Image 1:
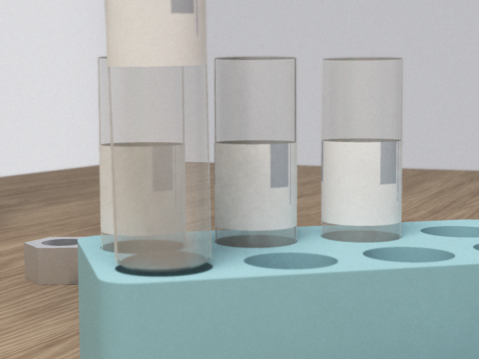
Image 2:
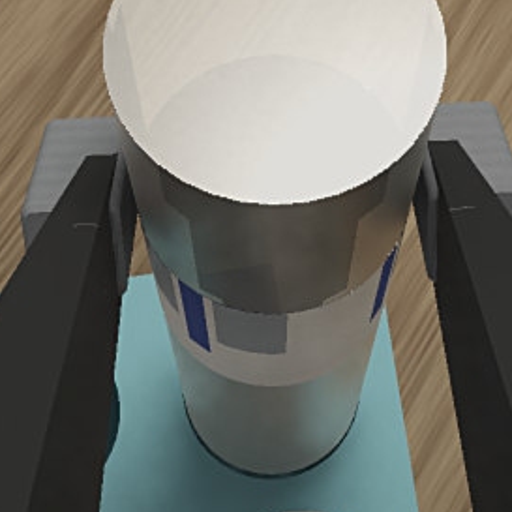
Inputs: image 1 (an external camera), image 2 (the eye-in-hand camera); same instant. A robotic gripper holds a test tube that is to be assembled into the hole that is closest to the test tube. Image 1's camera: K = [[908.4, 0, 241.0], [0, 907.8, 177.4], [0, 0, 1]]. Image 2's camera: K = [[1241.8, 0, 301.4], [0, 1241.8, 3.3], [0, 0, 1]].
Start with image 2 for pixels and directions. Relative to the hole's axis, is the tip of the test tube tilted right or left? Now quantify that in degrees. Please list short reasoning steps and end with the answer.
Tip at (272, 383)
50 mm back along its center line: (273, 283)
If it were straight, that would be at (264, 306)
The difference has a component of 8.4 px right
At about 8.2 px/mm, that's 8.4 / 8.2 = 1.0 mm
Its back end leans asin(1.0 / 50) = 1° that way, so its tip points left
=> Left, 1 deg
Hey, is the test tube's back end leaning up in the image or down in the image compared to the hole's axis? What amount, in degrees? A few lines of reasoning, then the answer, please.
Tip at (272, 383)
50 mm back along its center line: (273, 283)
If it were straight, that would be at (264, 306)
The difference has a component of 23.6 px up in the image
At about 8.17 px/mm, that's 23.6 / 8.17 = 2.9 mm
Its back end leans asin(2.9 / 50) = 3° that way, so its tip points down in the image
=> Up, 3 deg
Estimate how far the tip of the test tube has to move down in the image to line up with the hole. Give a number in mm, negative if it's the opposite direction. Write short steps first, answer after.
Tip at (272, 383), hole at (271, 385)
Gap along the axis ≈ 1.9 mm
Pushed straight in, it lands at (272, 385)
Its miss has a component of 0.1 px down in the image
Scale that way ≈ 6.5 px/mm
Offset = 0.1 / 6.5 = 0.0 mm
=> 0.0
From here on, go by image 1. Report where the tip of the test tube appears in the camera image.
(163, 260)
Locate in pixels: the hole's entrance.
(164, 267)
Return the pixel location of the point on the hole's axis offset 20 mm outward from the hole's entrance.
(163, 197)
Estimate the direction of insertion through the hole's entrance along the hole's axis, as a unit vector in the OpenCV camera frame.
[0.00, 1.00, 0.09]
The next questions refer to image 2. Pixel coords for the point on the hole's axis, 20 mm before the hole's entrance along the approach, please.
(268, 359)
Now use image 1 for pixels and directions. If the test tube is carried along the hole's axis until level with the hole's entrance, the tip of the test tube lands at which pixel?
(163, 267)
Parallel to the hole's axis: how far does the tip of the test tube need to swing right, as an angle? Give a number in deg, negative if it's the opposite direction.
-1
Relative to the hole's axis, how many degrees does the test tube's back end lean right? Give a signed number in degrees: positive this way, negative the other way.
-1
